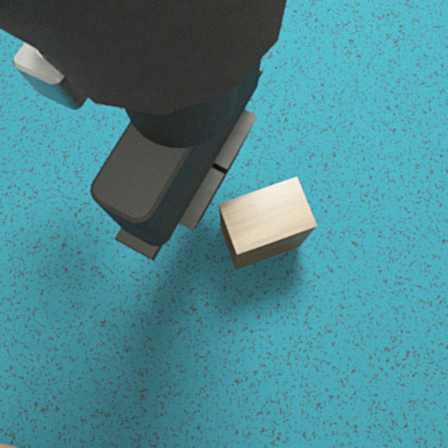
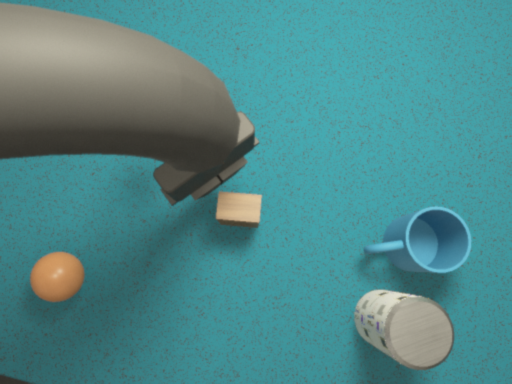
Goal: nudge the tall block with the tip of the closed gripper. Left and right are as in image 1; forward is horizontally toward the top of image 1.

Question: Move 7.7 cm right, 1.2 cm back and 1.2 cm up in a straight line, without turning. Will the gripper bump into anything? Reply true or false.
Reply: true
